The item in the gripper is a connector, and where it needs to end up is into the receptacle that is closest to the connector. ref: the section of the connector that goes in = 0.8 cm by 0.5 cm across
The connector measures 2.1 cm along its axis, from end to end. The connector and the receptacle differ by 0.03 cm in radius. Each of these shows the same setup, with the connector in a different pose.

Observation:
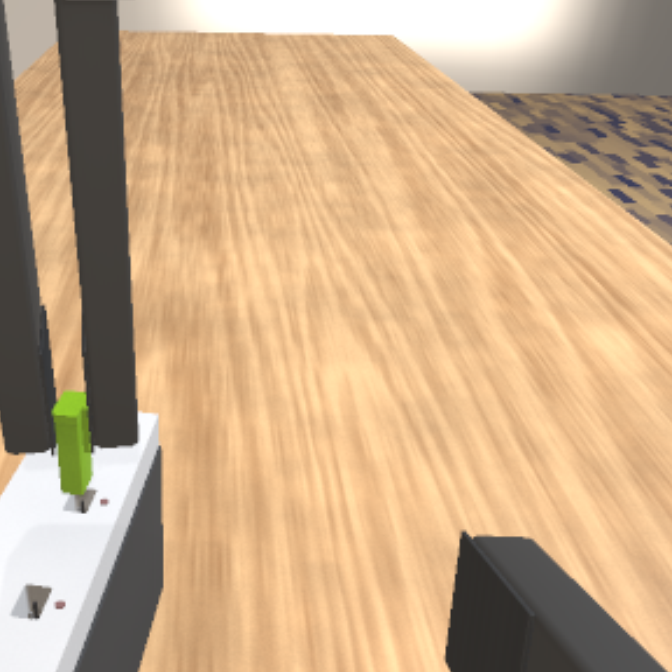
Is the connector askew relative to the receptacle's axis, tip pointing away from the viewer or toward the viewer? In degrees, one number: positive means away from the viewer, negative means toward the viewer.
0.3
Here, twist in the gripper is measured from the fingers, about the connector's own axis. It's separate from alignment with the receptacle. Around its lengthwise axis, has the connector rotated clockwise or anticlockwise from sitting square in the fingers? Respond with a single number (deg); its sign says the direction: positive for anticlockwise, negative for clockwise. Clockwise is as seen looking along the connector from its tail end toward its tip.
-16.8
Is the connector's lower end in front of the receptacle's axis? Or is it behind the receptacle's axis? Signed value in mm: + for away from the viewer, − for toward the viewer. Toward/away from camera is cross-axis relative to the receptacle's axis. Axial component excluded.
0.0
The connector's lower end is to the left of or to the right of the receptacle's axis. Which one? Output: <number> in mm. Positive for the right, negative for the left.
-0.2
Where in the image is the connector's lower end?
(77, 484)

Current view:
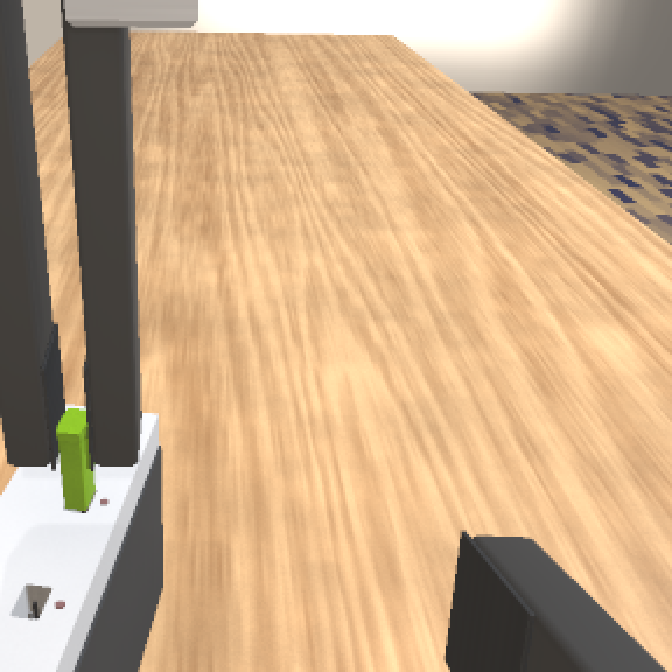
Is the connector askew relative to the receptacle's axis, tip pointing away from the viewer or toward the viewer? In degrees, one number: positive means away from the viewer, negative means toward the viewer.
0.1
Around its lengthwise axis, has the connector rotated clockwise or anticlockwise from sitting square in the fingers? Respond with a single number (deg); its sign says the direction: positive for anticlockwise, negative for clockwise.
-10.9
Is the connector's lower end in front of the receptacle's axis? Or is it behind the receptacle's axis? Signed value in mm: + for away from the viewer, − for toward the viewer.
-0.2
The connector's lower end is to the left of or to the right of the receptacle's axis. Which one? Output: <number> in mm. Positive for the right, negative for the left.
0.1
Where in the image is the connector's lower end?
(80, 499)

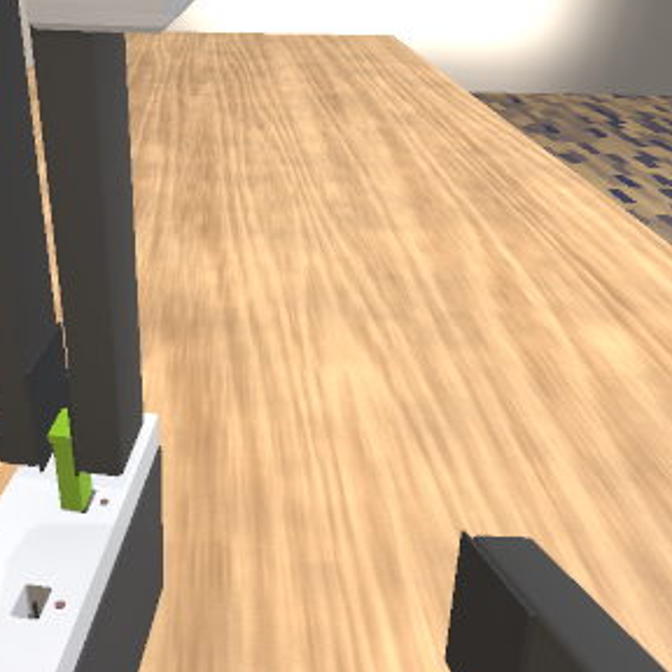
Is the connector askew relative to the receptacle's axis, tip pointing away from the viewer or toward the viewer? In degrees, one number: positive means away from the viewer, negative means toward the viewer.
3.0
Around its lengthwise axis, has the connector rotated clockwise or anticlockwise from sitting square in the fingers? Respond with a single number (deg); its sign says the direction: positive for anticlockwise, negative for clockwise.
0.0
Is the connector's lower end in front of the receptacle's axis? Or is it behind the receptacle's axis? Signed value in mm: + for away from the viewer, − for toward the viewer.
-1.7
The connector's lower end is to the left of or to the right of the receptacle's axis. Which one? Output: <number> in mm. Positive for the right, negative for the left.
-0.6
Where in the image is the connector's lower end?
(77, 499)

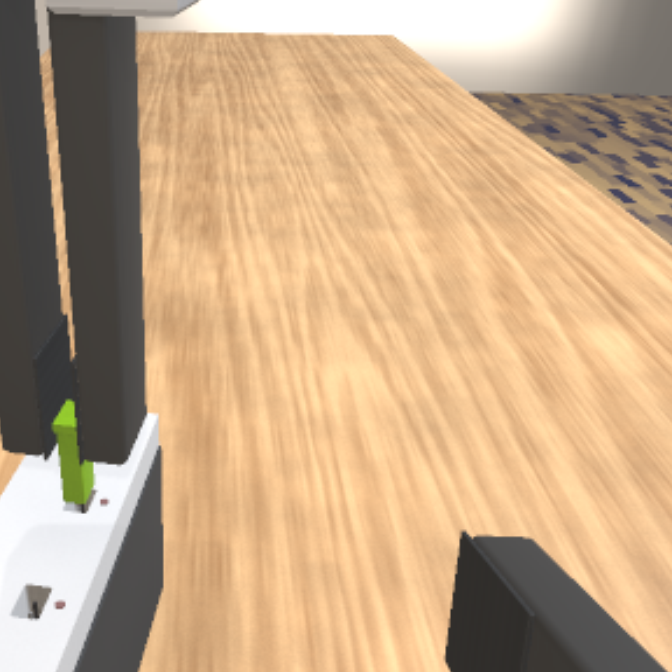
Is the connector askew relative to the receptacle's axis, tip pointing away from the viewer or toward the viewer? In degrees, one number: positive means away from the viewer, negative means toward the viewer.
0.0
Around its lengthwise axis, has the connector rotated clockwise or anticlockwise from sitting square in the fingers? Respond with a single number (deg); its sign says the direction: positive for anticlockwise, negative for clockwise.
0.0
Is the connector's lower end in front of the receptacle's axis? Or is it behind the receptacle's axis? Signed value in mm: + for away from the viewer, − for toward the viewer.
0.0
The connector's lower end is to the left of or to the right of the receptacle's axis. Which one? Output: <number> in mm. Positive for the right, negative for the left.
0.0
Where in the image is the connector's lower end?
(79, 493)

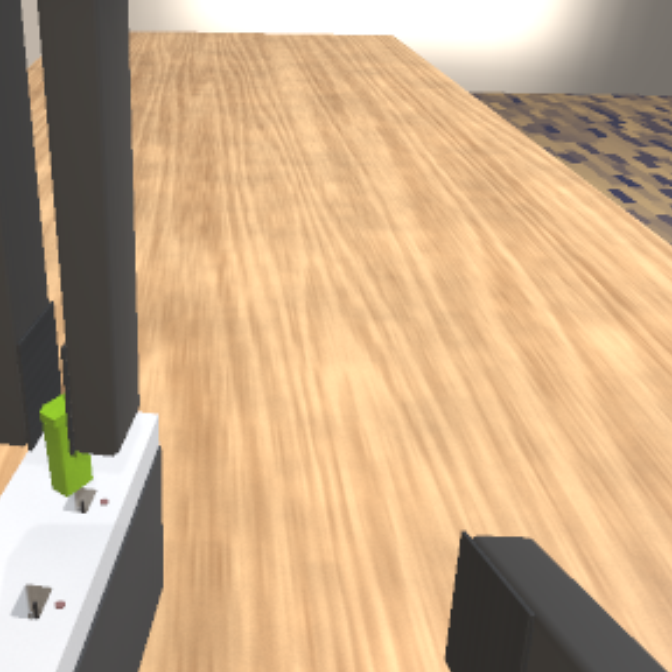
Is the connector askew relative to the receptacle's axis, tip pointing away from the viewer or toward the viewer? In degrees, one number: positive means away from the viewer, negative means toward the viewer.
2.2
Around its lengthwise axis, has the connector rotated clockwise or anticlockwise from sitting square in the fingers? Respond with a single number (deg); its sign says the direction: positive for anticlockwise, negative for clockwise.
-28.9
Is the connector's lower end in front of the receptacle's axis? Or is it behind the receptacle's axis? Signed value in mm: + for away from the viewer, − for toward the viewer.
-2.0
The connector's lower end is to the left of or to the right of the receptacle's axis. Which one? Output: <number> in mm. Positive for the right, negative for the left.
-1.2
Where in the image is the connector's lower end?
(72, 484)

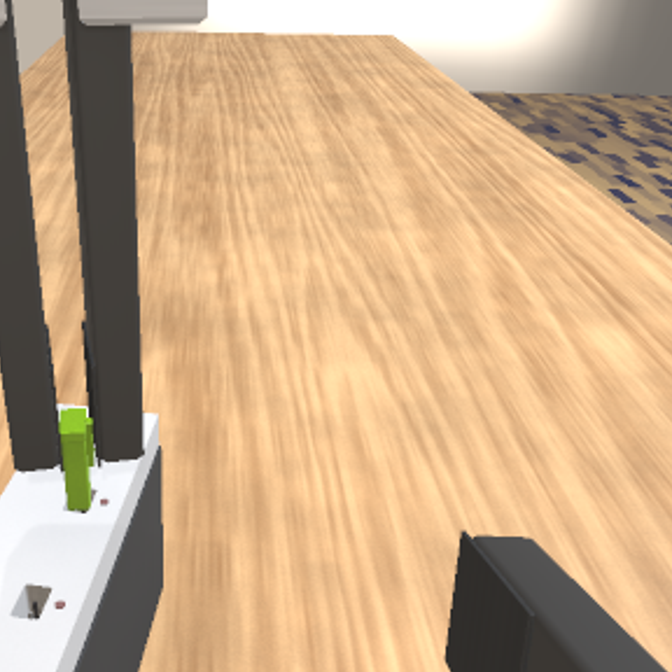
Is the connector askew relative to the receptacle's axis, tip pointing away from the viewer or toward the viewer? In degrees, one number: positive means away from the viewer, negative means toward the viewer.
0.0
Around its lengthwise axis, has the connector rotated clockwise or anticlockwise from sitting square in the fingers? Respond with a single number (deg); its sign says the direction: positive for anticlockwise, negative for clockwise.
-6.7
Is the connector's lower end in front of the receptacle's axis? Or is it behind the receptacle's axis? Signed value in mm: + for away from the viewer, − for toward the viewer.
-0.1
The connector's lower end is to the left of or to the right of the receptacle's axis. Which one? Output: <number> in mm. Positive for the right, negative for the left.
-0.1
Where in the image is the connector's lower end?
(79, 499)

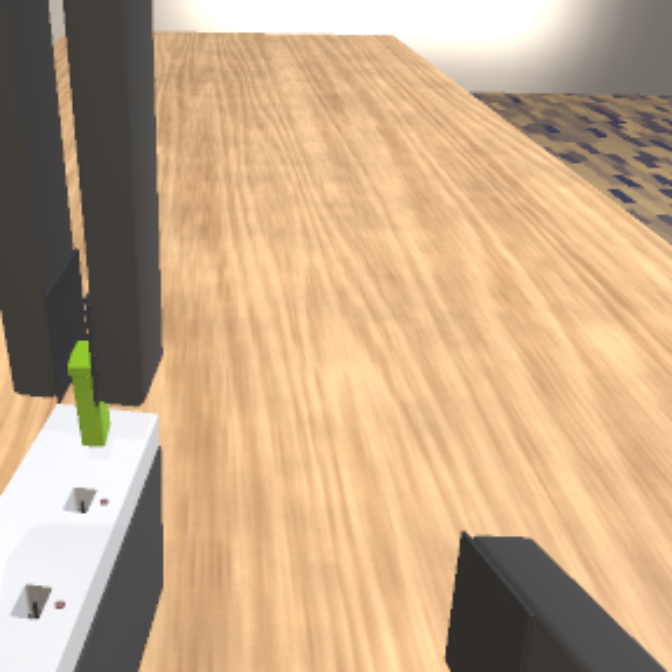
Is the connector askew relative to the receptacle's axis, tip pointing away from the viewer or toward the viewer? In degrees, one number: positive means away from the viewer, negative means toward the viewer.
5.4
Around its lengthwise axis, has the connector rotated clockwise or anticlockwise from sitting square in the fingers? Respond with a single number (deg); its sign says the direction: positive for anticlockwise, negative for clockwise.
5.7
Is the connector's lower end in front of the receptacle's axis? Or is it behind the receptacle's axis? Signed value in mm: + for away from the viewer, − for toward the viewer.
1.8
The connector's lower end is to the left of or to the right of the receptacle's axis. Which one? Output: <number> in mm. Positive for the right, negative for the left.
4.7
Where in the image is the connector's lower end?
(96, 435)

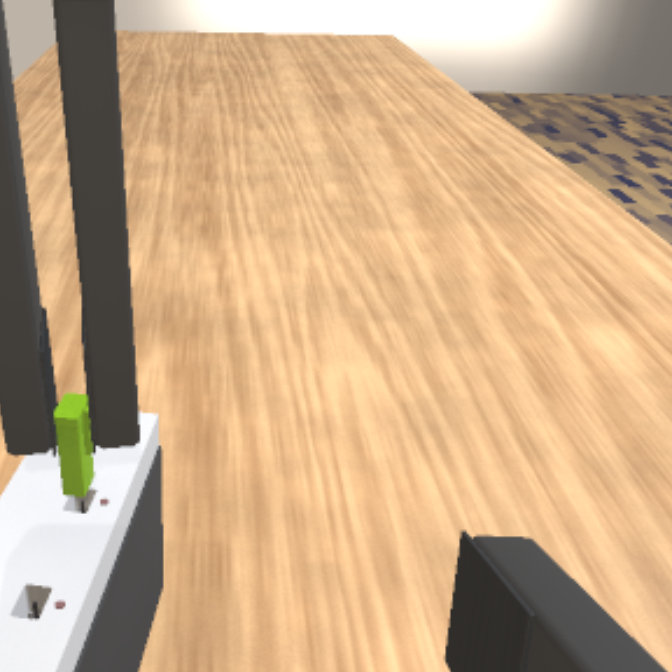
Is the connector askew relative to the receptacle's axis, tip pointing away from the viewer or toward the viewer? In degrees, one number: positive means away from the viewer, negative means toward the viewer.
0.4
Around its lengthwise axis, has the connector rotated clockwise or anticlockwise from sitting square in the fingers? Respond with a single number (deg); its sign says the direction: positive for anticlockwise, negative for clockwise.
-17.2
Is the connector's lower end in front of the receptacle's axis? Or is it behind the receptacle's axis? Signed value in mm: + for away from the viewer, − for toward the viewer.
0.0
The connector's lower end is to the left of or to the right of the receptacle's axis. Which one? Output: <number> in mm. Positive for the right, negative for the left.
0.0
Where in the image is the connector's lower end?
(79, 486)
